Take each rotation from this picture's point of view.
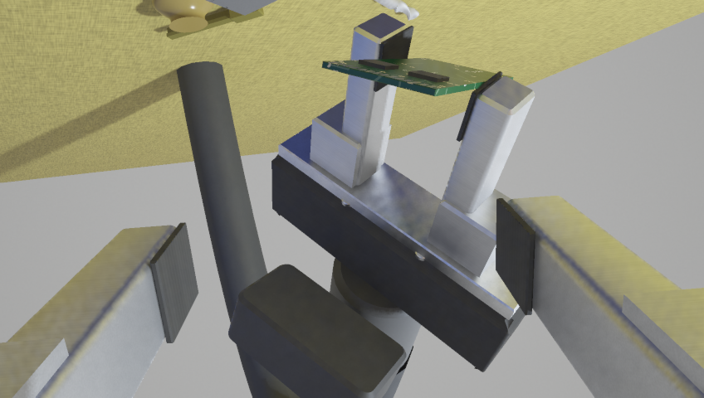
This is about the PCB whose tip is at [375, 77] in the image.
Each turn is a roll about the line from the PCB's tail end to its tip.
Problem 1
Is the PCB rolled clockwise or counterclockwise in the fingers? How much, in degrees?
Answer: 13.8 degrees counterclockwise
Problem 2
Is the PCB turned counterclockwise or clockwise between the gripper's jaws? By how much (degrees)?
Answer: 13.8 degrees counterclockwise
